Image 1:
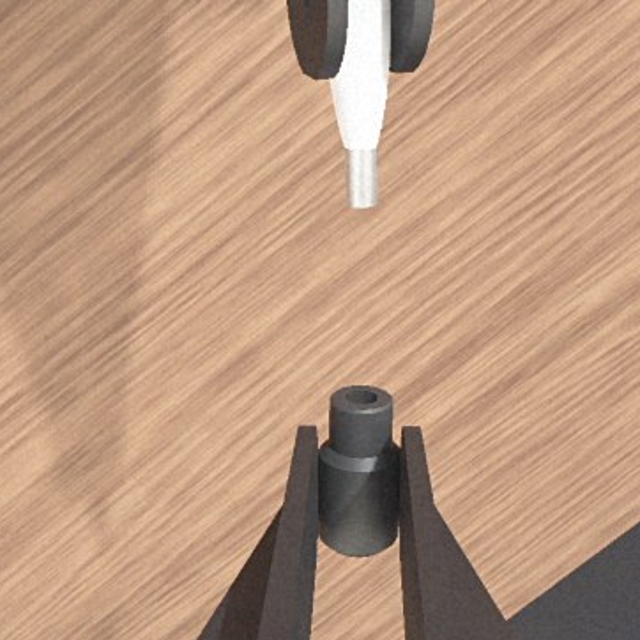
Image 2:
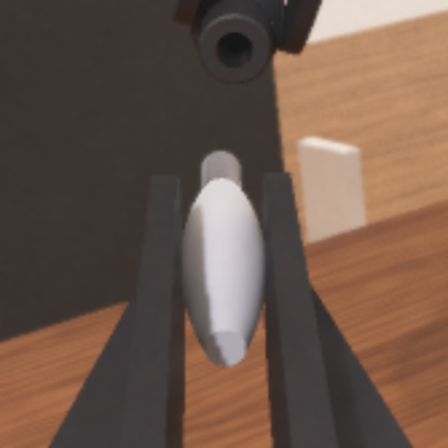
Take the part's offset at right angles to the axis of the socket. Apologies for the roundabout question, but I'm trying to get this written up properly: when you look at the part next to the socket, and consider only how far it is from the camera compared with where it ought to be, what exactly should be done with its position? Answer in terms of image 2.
Move it closer to the camera
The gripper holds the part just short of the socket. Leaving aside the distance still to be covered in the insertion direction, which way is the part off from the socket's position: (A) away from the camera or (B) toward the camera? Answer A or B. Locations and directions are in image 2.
A
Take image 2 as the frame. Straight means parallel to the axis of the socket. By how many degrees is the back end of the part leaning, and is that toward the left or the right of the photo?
3°, toward the right.
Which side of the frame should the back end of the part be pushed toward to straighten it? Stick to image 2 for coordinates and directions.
Left
